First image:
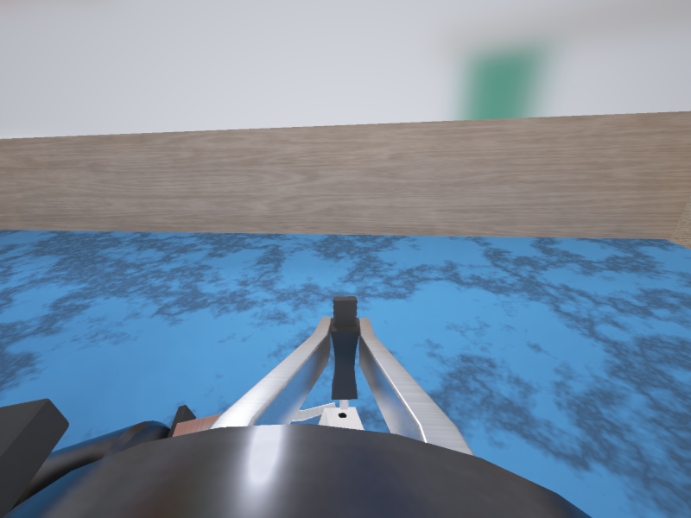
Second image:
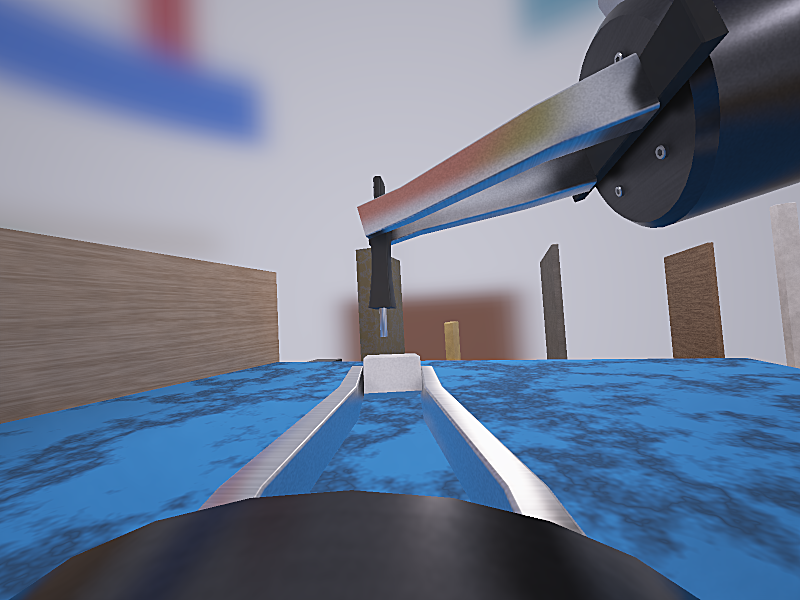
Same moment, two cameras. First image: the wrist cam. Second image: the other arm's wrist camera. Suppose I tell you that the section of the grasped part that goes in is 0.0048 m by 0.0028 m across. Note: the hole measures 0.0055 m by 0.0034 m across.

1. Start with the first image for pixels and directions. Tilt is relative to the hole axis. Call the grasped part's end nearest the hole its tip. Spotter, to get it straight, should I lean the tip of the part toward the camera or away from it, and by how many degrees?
Toward the camera, 11°
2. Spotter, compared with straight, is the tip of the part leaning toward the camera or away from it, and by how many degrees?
Away from the camera, 11°
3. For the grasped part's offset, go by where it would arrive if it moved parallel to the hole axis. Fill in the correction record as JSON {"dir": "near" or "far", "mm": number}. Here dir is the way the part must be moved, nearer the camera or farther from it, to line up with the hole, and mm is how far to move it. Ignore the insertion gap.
{"dir": "far", "mm": 4}
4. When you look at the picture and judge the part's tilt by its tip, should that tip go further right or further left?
The tip should go further left.
